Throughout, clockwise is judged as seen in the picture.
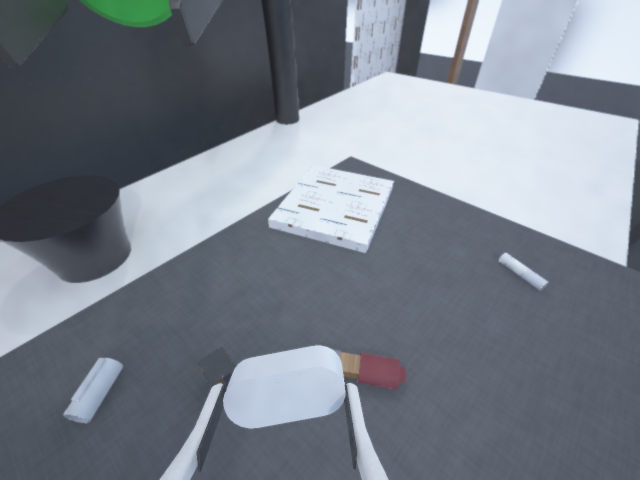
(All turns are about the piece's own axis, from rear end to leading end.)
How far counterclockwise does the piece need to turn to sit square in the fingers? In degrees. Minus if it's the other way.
-13
